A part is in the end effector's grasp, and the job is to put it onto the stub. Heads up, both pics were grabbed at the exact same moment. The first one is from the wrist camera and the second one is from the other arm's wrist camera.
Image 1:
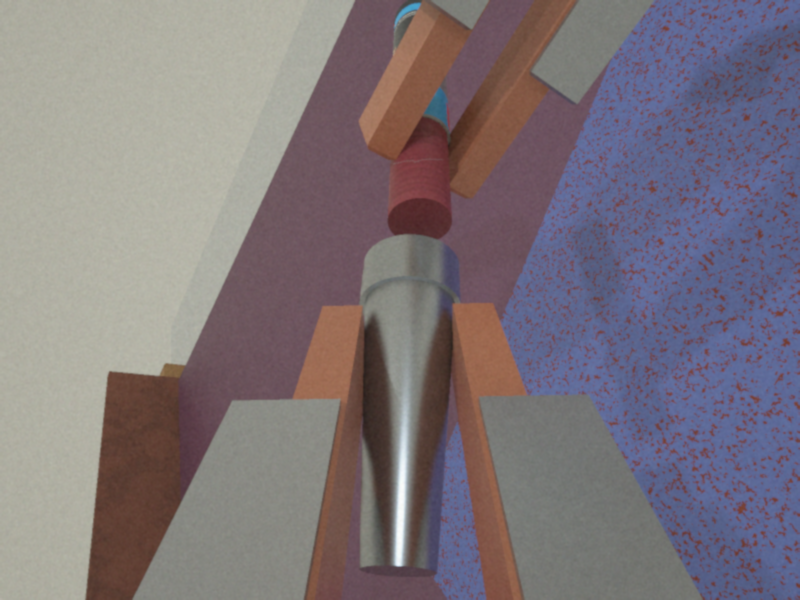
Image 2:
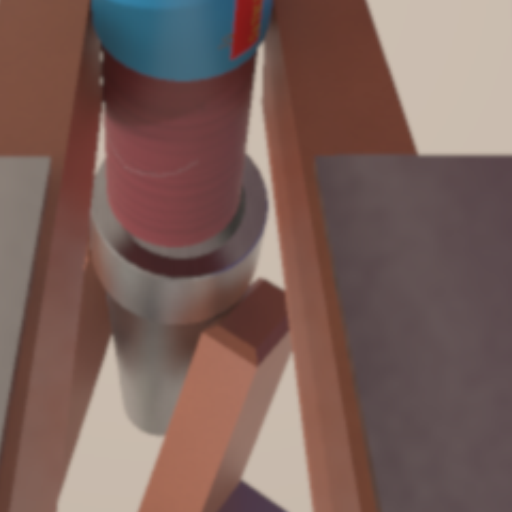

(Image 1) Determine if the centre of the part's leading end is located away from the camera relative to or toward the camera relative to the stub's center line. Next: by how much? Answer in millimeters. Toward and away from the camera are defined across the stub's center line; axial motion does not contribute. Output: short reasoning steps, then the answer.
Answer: Image 1: leading end at (411, 266), stub at (419, 222)
Image 2: leading end at (179, 197), stub at (173, 186)
Let g be the gap along the axis, d the offset away from image 1's camera, and s the offset to the right in image 1
s ≈ -2.5 mm
In image 1 it looks 13.7 mm out along the axis: 0.72 g + 0.7 d + 0.01 s = 13.7
In image 2 it looks 1.7 mm out along the axis: 0.53 g - 0.71 d + 0.45 s = 1.7
Solving: g = 13.3 mm, d = 5.9 mm
=> 5.9 mm away
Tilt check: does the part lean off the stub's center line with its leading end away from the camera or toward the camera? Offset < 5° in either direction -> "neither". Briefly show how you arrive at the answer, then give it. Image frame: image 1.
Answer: If it were straight, the part would be seen about 51° from end-on
It's seen about 50° from end-on
Its tail end leans 51 - 50 = 1° toward the camera, so its leading end points away from the camera
=> neither
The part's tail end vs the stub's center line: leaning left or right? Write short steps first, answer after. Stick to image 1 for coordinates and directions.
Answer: Leading end at (411, 266)
50 mm back along its center line: (405, 418)
If it were straight, that would be at (410, 419)
The difference has a component of 5.5 px left
At about 3.93 px/mm, that's 5.5 / 3.93 = 1.4 mm
Its tail end leans asin(1.4 / 50) = 2° that way, so its leading end points right
=> Left
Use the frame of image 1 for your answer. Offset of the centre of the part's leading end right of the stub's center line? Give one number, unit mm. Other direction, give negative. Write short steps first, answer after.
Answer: Leading end at (411, 266), stub at (419, 222)
Gap along the axis ≈ 13.3 mm
Pushed straight on, it lands at (411, 235)
Its miss has a component of 7.8 px left
Scale that way ≈ 3.1 px/mm
Offset = 7.8 / 3.1 = 2.5 mm
=> -2.5
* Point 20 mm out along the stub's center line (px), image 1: (420, 271)
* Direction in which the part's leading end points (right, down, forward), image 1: [0.05, -0.81, 0.58]
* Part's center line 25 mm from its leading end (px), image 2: (172, 269)
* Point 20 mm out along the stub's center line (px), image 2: (171, 252)
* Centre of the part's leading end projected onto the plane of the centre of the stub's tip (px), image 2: (182, 151)
